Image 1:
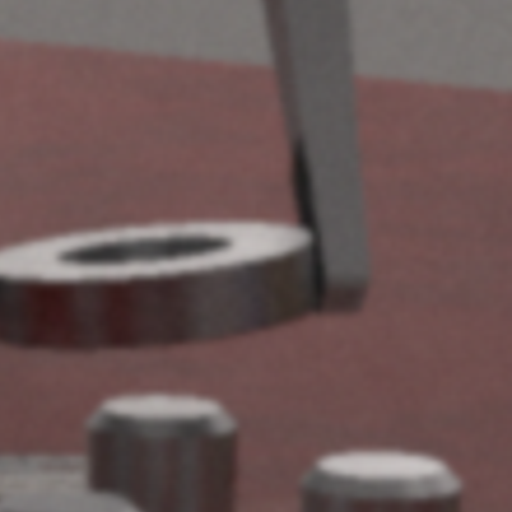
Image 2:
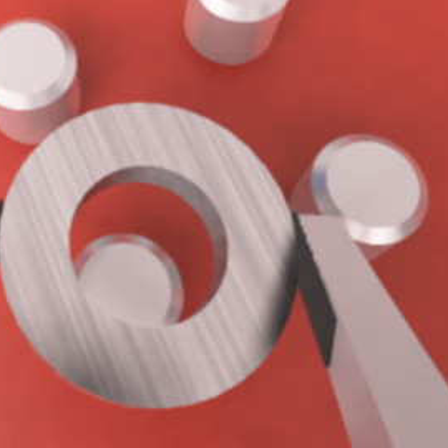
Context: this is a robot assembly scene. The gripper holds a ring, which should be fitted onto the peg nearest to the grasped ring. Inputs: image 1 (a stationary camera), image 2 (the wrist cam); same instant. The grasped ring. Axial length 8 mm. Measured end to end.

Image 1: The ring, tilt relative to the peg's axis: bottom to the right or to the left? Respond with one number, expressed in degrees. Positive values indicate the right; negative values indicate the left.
6

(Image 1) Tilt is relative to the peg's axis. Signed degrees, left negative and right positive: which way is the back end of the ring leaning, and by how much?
-6°

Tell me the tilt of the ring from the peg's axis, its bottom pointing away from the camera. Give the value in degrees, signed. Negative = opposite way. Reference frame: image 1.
0

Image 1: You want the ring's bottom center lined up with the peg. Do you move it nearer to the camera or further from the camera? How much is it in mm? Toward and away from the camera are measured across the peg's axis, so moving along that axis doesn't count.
3.5 mm further

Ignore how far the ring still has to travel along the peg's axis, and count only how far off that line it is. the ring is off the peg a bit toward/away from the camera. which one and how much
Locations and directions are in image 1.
toward, 3.5 mm

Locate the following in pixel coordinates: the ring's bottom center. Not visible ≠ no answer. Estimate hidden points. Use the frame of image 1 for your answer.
(151, 320)

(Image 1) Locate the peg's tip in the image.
(161, 406)

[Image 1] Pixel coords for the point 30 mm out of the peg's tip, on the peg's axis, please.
(165, 158)

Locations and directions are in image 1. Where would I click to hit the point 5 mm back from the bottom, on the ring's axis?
(147, 279)

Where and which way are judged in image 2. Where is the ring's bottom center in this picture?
(140, 254)

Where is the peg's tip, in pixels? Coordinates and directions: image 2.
(124, 289)

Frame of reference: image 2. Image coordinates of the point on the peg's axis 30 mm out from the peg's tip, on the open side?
(128, 248)

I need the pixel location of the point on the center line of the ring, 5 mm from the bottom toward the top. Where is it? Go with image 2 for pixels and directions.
(144, 248)

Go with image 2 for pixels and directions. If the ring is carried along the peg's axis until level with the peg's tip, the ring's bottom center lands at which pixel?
(137, 269)

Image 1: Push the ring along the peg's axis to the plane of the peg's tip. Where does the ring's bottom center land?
(149, 411)

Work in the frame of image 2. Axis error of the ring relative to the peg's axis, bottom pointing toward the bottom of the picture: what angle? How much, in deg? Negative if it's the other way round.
-1
